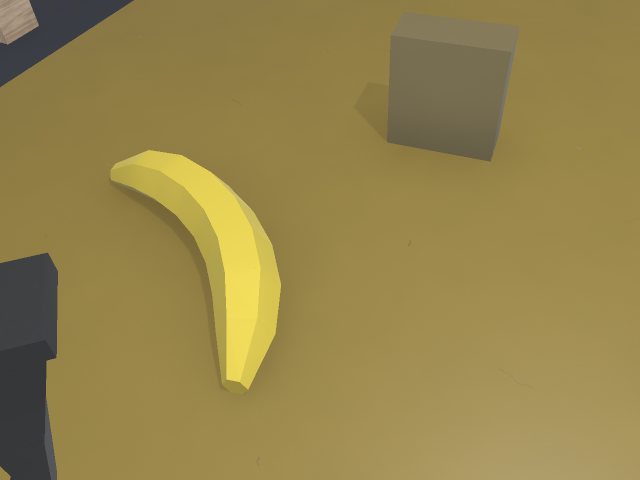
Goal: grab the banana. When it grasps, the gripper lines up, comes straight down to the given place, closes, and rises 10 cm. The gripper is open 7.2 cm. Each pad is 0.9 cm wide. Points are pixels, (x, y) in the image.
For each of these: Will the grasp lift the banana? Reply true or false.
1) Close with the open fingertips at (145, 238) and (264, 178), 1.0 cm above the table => true
